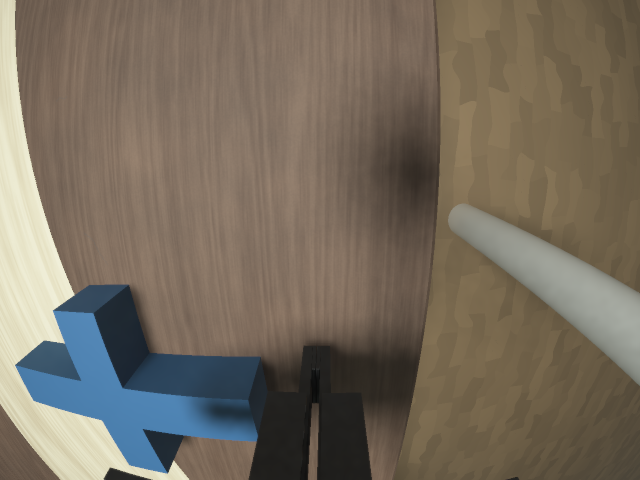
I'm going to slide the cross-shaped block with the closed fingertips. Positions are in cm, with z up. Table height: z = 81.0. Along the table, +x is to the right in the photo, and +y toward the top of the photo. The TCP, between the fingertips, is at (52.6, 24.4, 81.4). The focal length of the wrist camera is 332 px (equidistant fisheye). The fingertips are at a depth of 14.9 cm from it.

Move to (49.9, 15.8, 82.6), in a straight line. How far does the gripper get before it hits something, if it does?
All the way
